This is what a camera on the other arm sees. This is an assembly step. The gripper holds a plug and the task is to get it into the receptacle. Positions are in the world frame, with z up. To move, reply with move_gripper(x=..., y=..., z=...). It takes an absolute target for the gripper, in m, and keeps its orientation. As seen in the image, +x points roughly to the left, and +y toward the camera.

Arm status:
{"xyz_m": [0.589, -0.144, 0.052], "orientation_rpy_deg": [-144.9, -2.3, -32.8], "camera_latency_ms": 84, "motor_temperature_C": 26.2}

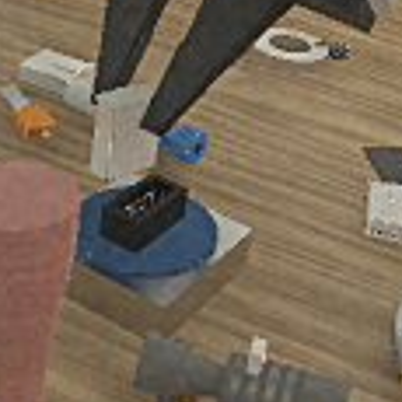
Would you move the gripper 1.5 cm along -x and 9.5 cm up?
move_gripper(x=0.574, y=-0.144, z=0.147)
